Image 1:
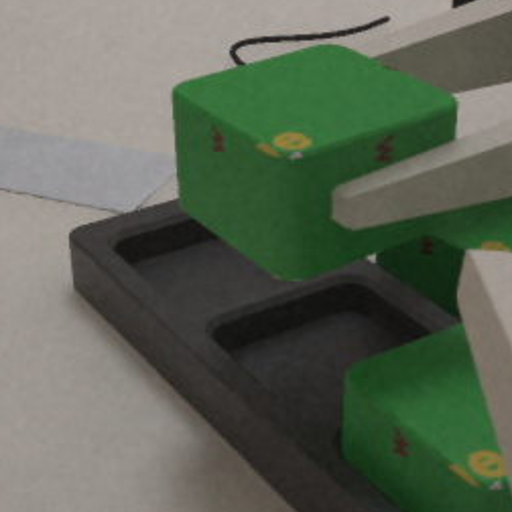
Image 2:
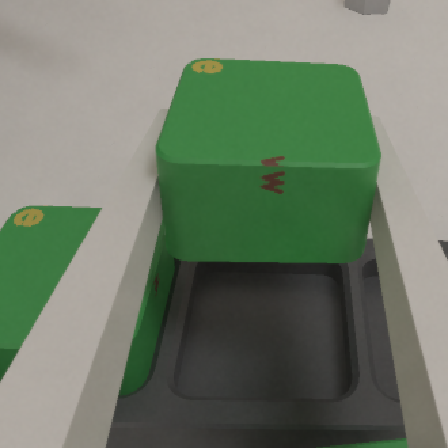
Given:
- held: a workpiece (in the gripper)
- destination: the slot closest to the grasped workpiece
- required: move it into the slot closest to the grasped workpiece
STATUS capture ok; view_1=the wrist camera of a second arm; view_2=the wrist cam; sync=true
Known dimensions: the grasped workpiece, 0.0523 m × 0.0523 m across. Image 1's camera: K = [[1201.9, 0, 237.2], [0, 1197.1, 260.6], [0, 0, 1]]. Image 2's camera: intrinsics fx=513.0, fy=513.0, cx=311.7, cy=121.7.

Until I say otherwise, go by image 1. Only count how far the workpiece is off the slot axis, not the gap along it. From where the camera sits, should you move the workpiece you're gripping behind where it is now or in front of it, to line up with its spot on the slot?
Behind
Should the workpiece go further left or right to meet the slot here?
right
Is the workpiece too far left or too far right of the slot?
left
